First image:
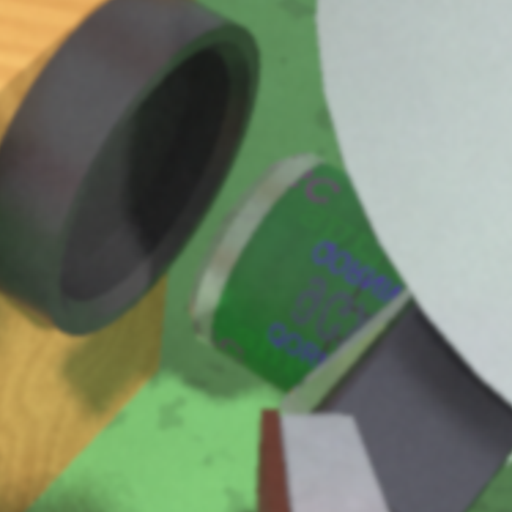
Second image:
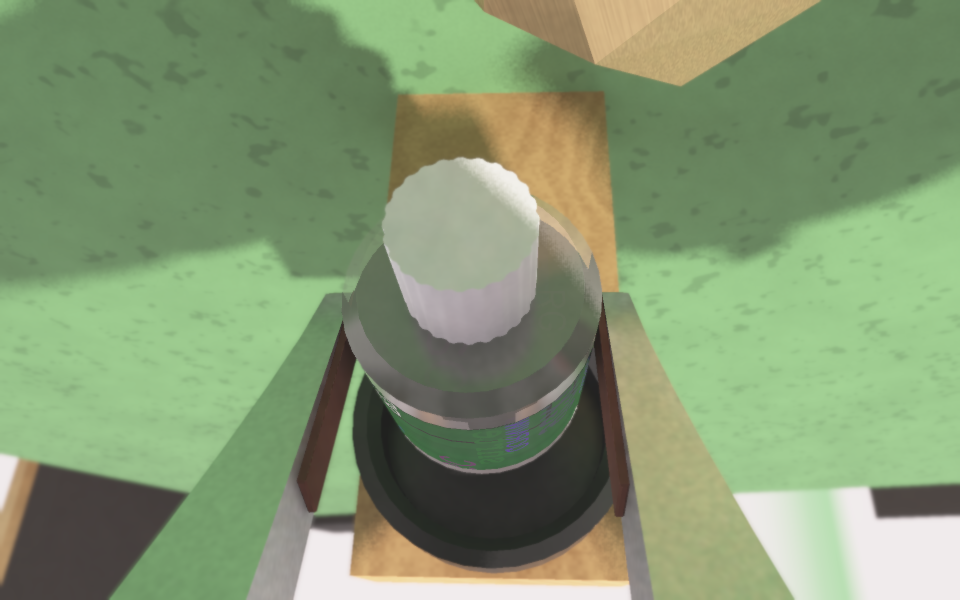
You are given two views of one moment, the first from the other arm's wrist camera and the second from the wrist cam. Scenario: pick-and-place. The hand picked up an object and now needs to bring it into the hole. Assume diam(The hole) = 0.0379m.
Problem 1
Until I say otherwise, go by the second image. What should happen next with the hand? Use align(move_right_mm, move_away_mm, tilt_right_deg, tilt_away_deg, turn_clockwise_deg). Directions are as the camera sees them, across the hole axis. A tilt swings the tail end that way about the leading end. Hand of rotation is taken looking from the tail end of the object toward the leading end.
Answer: align(0.4, -1.6, 0, 0, 0)
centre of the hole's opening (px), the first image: (157, 185)
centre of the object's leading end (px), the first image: (244, 240)
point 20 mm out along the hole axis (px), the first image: (281, 260)
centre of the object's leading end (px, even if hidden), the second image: (484, 379)
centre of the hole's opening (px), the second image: (492, 415)
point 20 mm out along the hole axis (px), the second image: (487, 376)
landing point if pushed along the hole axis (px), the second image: (488, 406)
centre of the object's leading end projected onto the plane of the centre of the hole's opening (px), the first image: (160, 190)
